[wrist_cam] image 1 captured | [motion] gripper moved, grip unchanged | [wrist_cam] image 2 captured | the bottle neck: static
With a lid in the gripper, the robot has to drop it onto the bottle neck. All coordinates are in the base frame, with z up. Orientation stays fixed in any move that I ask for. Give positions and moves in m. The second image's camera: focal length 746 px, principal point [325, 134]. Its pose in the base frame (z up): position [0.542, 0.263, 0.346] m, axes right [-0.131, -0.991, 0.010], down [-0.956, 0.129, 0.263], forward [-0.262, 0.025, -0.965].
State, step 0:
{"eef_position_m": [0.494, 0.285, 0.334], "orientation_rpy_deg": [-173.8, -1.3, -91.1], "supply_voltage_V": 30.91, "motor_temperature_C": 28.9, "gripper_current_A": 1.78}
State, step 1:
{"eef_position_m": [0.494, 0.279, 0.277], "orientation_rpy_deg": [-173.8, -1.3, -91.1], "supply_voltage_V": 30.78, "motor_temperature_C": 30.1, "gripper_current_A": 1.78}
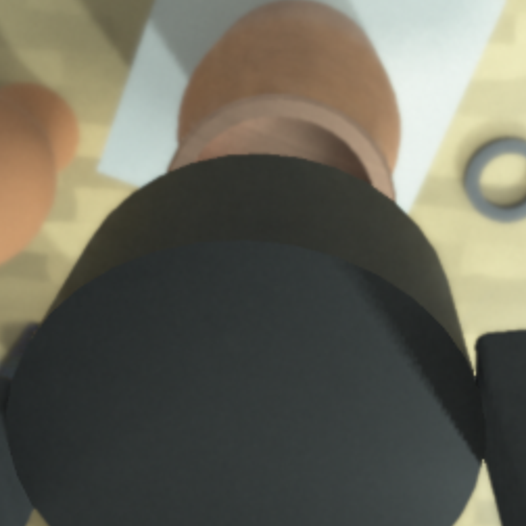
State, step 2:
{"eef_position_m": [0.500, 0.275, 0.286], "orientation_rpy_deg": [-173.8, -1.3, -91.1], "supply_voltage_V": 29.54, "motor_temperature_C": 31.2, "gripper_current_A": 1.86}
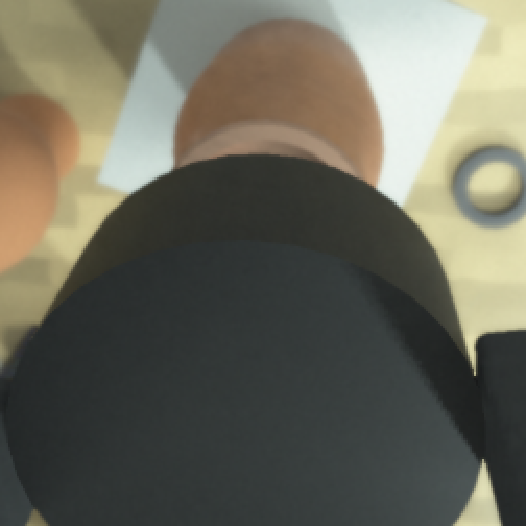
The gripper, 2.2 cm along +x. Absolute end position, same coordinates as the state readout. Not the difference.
[0.522, 0.275, 0.286]
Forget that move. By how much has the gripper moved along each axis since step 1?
[0.006, -0.004, 0.009]
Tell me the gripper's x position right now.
0.500 m
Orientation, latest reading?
[-173.8, -1.3, -91.1]
